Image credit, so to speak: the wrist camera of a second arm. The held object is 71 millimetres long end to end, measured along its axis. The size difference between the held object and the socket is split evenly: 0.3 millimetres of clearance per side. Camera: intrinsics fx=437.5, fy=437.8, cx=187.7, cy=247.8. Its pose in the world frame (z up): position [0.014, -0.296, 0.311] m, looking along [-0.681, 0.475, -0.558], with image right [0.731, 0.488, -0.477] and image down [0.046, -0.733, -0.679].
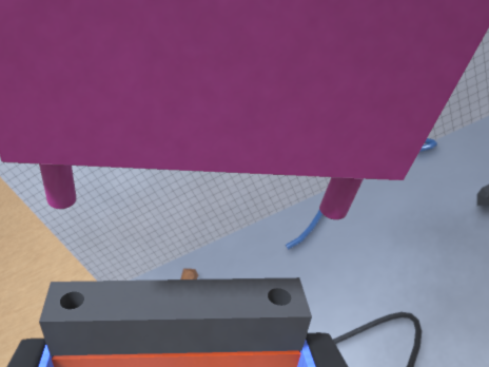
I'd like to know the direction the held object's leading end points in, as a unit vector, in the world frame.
[-0.53, -0.17, -0.83]
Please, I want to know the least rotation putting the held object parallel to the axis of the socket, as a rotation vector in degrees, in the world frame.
[-3, -7, 3]
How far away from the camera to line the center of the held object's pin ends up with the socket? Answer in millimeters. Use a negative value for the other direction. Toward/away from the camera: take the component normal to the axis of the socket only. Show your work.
Leading end at [200, 207], socket at [176, 298]
Gap along the axis ≈ 29.4 mm
Pushed straight in, it lands at [196, 317]
Its miss has a component of 18.9 px closer to the camera
Scale that way ≈ 3.4 px/mm
Offset = 18.9 / 3.4 = 5.6 mm
Final answer: +5.6
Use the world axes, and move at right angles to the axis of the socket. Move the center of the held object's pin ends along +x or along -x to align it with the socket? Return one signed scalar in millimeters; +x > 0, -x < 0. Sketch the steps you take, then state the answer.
Move right ≈ -4.6 mm, along [0.73, 0.48, -0.48]
Move farther from the camera ≈ 5.6 mm, along [-0.54, 0.84, 0.02]
x: -4.6 × 0.73 + 5.6 × -0.54 = -6.4 mm
Final answer: -6.4
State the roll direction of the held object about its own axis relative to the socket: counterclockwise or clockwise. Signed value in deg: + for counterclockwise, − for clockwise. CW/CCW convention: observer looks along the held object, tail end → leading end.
0
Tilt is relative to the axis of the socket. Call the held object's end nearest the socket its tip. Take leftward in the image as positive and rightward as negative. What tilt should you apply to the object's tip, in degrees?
-4°
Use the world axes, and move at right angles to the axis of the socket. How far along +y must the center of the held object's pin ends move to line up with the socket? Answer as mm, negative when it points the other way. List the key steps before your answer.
Move right ≈ -4.6 mm, along [0.73, 0.48, -0.48]
Move farther from the camera ≈ 5.6 mm, along [-0.54, 0.84, 0.02]
y: -4.6 × 0.48 + 5.6 × 0.84 = 2.5 mm
Final answer: +2.5
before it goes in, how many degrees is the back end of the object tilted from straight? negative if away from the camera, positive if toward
+7°
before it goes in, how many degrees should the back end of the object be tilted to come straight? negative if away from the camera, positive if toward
-7°
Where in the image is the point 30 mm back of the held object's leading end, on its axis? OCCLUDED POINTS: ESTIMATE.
[223, 28]
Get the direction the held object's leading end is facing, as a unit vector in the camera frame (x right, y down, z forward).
[-0.07, 0.67, 0.74]
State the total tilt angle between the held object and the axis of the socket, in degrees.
8°
